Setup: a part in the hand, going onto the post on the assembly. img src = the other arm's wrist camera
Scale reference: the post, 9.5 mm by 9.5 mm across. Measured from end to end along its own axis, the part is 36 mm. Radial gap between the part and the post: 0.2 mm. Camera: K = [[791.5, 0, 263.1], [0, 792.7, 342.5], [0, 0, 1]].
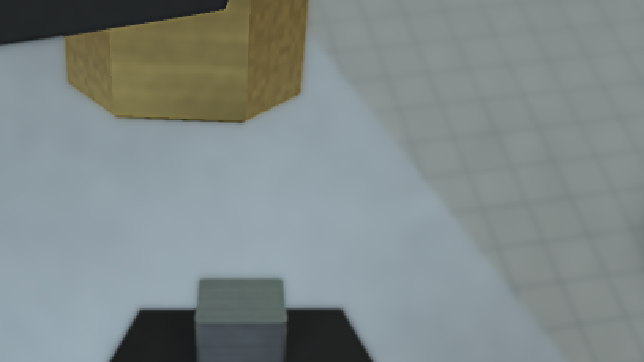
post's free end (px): (241, 299)
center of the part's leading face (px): (185, 91)
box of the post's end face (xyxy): [194, 277, 287, 323]
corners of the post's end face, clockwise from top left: (198, 277), (283, 277), (287, 322), (194, 323)
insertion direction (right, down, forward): [-0.01, 0.83, 0.56]
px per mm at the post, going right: 9.3
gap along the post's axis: 22.4 mm
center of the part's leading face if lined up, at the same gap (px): (239, 87)
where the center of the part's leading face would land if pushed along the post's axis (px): (194, 305)

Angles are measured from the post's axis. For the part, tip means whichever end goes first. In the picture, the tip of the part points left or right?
left

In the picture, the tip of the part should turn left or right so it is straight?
right

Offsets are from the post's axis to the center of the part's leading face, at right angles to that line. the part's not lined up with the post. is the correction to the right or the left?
to the right

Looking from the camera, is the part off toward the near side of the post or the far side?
Near side

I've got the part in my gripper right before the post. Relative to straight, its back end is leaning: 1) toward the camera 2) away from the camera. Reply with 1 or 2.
2
